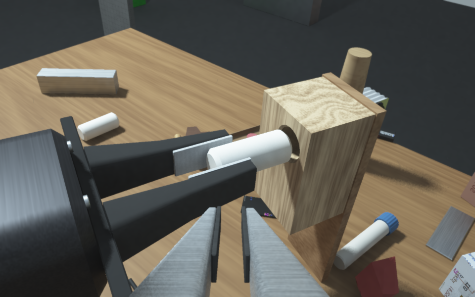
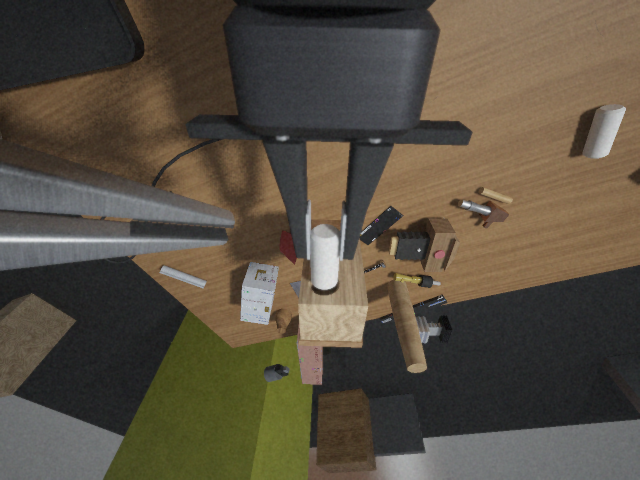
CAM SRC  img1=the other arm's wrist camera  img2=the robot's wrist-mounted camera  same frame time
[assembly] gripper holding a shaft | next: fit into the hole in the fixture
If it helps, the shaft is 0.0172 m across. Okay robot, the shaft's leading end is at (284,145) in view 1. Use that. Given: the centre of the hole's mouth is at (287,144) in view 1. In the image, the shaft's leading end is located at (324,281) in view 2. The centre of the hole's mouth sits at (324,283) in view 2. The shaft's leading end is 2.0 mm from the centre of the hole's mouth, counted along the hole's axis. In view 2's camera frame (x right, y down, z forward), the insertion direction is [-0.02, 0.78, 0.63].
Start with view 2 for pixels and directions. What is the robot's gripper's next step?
It's lined up and straight, so push it straight in.
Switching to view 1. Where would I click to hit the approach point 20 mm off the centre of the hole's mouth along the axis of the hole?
(254,154)
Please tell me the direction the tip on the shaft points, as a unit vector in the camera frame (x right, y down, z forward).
[0.88, -0.26, 0.40]
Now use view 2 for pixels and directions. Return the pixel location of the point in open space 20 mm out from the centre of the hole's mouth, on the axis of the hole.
(324,261)
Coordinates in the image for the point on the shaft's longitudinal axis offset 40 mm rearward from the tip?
(325,232)
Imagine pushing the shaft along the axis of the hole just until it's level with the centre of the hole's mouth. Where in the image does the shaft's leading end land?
(324,283)
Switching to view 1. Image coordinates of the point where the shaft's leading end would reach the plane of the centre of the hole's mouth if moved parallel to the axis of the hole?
(287,144)
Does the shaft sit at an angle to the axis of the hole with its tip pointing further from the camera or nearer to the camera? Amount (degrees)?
0 deg
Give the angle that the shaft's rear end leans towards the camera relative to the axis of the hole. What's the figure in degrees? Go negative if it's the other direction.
0
